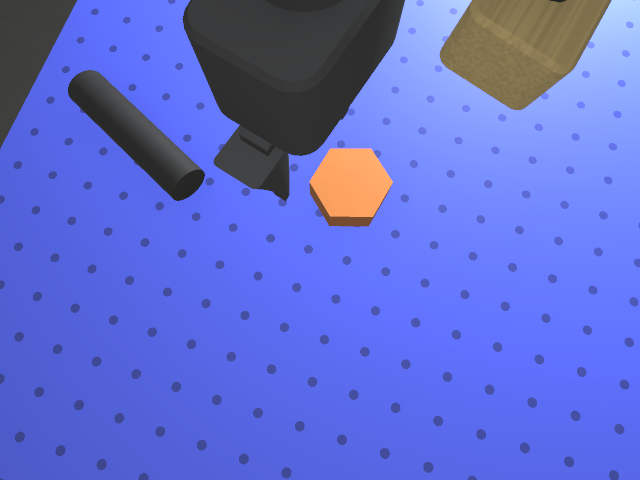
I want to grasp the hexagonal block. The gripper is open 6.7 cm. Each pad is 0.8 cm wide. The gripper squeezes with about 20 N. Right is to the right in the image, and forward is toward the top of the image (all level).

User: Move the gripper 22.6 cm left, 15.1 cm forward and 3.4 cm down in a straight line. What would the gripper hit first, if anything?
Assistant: Nothing
